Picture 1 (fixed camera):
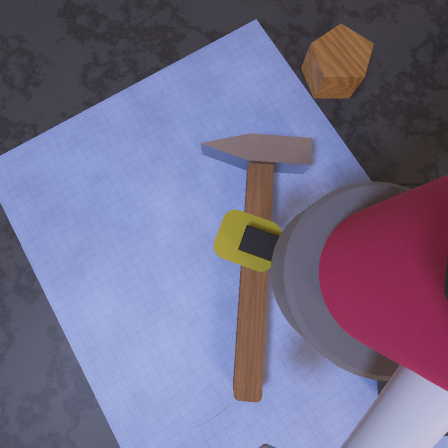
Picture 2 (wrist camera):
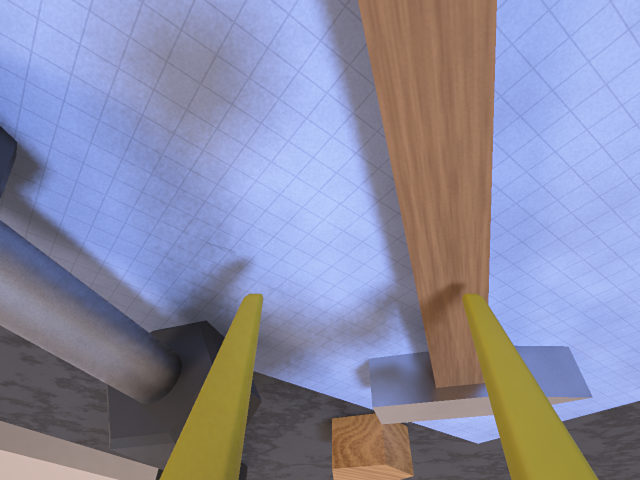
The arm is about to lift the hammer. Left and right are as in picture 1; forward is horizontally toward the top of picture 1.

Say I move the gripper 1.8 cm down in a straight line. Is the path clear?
No.
